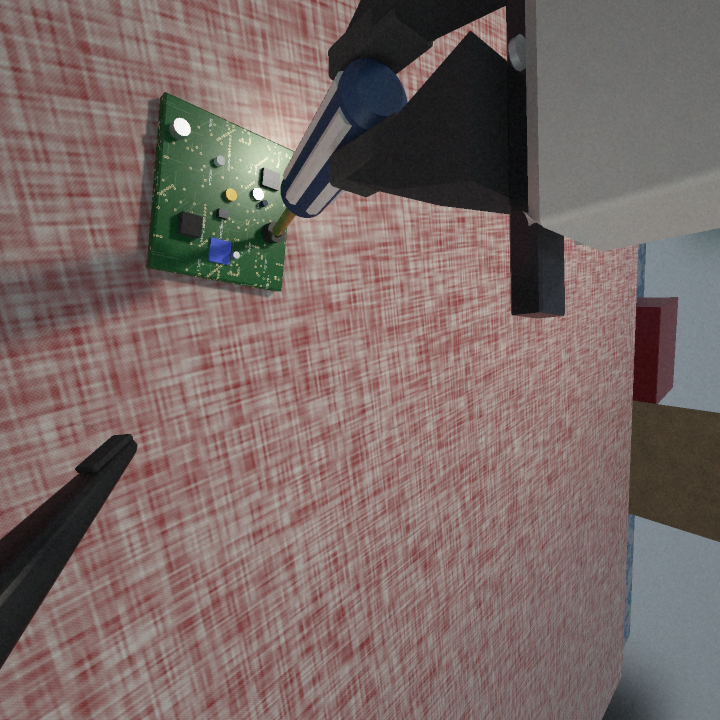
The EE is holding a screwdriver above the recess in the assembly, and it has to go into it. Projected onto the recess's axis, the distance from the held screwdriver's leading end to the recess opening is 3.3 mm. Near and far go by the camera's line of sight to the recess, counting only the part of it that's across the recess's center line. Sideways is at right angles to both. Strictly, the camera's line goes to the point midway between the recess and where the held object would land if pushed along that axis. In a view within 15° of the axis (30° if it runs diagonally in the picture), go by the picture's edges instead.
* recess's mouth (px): [277, 232]
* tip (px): [276, 231]
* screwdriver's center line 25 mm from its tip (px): [288, 215]
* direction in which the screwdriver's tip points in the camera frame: [-0.40, 0.02, 0.92]
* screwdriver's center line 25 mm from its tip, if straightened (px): [305, 224]
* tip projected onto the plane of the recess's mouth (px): [273, 232]

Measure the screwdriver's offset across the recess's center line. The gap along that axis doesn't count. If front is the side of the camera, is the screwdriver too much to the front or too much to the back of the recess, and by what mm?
Too much to the front, 2 mm.

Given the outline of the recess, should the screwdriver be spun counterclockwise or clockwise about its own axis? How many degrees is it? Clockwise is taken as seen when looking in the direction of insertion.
Hard to tell from this view: somewhere between 13 degrees clockwise and 15 degrees counterclockwise. A closer look or another angle would help.

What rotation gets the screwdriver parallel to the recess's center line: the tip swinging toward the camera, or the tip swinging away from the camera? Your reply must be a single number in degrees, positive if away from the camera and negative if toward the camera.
-15

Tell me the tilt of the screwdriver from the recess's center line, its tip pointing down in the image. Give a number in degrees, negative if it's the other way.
13

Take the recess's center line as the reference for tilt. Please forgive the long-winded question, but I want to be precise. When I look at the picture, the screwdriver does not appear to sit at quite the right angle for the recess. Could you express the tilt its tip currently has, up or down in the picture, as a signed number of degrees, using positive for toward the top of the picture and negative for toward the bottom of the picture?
-13°
